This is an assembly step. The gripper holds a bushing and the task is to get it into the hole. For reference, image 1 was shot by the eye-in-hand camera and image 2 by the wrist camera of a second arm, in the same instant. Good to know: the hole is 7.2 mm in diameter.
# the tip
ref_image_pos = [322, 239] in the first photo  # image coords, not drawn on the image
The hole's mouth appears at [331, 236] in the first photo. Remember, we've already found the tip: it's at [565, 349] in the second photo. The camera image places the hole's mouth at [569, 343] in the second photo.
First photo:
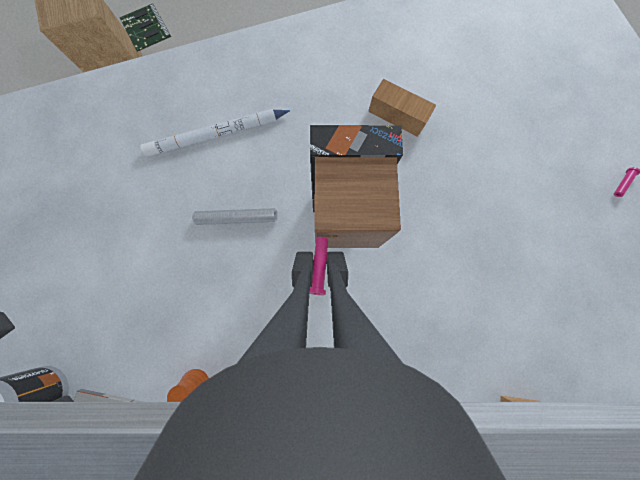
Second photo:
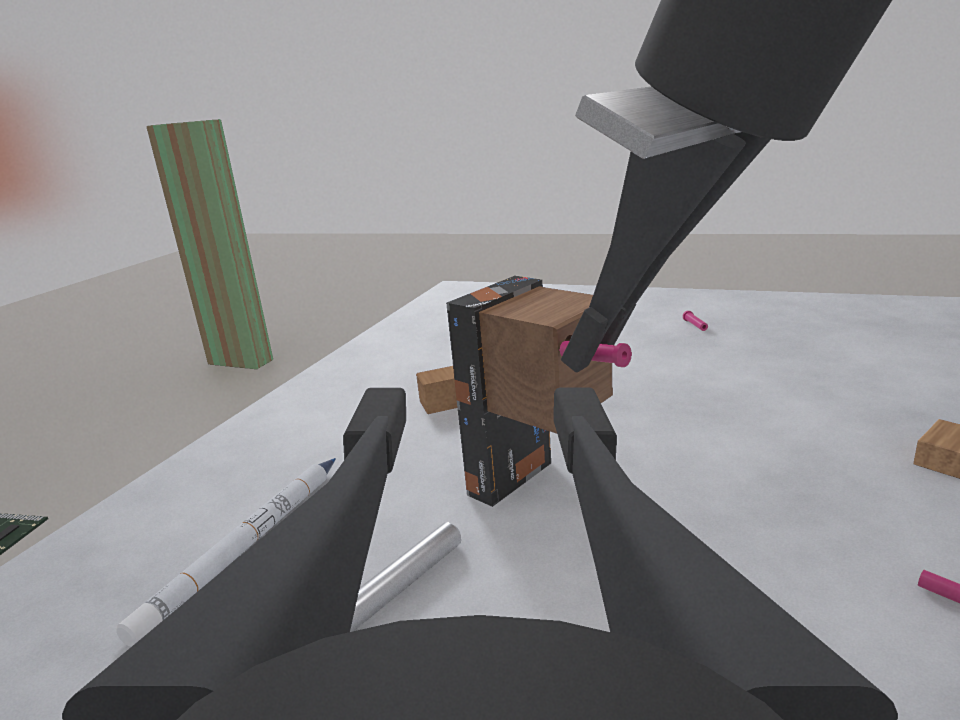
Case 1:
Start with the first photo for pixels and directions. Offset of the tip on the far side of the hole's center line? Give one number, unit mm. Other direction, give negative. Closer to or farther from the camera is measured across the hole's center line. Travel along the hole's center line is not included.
0

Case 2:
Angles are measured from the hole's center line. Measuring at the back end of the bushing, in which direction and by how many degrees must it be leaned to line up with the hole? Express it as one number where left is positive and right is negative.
-5°

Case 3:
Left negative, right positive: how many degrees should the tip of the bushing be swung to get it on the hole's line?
-5°

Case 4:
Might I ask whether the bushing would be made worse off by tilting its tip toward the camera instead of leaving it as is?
No

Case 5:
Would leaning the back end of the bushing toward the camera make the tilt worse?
Yes
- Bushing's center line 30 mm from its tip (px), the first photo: [316, 293]
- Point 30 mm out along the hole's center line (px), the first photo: [332, 291]
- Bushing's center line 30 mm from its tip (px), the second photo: [623, 355]
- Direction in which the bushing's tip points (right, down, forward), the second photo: [-0.65, -0.09, 0.75]
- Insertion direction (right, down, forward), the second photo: [-0.74, -0.20, 0.64]
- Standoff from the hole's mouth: 2 mm
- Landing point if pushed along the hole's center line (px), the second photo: [562, 348]
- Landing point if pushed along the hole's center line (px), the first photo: [322, 236]
